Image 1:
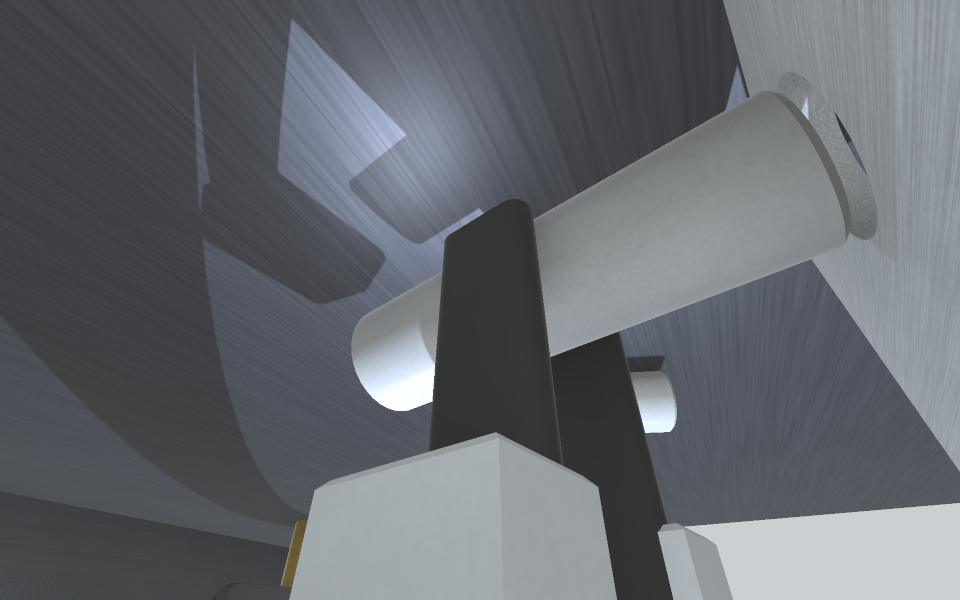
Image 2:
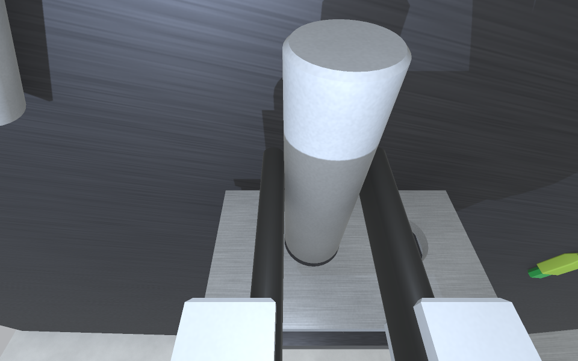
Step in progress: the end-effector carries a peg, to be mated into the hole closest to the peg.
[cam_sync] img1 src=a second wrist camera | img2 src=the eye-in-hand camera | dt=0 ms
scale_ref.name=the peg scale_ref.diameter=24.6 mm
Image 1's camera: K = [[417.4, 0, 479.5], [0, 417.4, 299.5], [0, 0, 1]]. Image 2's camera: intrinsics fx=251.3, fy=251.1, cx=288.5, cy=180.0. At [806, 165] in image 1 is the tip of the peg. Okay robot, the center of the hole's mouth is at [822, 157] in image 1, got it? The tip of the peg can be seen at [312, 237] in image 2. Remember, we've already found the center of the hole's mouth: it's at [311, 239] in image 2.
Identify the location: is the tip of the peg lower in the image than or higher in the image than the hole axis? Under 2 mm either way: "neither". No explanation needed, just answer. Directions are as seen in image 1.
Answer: neither

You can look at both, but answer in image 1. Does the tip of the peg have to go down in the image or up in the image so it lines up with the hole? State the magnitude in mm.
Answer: 0 mm

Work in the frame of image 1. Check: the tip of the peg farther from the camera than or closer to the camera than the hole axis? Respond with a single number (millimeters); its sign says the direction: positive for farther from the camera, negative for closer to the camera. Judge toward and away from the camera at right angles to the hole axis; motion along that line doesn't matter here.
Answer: 0

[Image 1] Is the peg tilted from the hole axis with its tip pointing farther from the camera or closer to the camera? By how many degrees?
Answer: 0 degrees

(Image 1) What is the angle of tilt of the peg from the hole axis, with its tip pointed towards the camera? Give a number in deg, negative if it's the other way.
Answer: 0
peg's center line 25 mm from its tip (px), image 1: [634, 246]
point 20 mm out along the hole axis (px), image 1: [676, 225]
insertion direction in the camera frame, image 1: [0.79, -0.39, -0.48]
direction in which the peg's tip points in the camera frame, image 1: [0.79, -0.39, -0.47]
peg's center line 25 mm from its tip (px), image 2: [317, 208]
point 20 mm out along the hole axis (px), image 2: [315, 217]
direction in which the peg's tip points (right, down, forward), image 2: [-0.01, 0.62, 0.78]
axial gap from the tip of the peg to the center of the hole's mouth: 2 mm
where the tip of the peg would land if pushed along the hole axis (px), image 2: [311, 239]
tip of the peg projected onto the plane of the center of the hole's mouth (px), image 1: [823, 158]

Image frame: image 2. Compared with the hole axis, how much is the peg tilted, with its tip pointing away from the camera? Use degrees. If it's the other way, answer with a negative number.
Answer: 0
